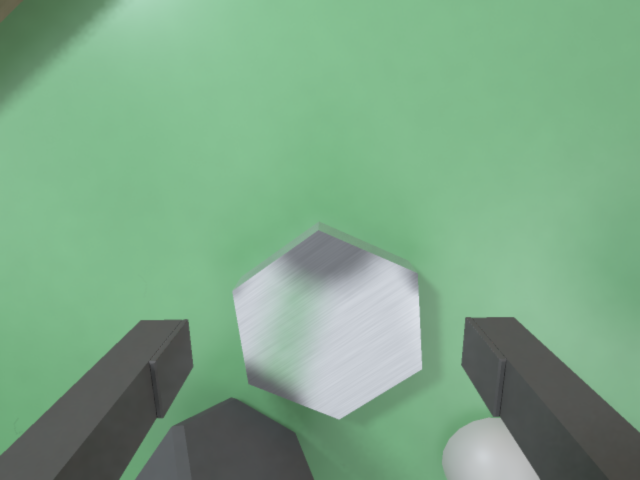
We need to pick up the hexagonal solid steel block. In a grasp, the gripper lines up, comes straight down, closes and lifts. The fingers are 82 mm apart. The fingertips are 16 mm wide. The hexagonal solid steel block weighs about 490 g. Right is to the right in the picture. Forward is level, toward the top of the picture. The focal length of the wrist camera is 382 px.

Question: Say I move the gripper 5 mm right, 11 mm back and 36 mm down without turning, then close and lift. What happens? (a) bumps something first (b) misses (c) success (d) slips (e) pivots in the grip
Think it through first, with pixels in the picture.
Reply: Open fingertips: (236, 322) and (441, 320)
Their height above the table: 8 mm
Way in: clear.
The fingers overlap it by 8 mm from their tips.
Width at the pads: 70 mm
Once gripped, the pads press on it about 5° from head-on.
Weight: about 490 g
Center of mass: (329, 321), 0 mm horizontally from the middle of where it's gripped
The pads can hold that.
Answer: c
